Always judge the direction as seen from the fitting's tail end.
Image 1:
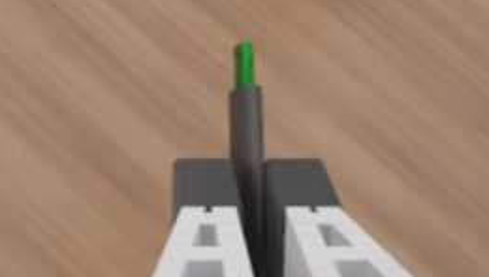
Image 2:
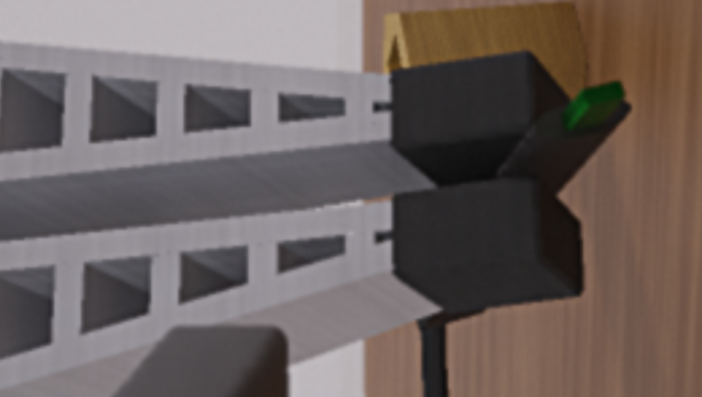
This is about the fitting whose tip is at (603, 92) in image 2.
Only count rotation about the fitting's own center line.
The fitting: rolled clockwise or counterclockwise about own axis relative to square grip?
Clockwise
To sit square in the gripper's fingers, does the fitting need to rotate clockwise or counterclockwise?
Counterclockwise
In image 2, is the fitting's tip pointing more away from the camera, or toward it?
Toward
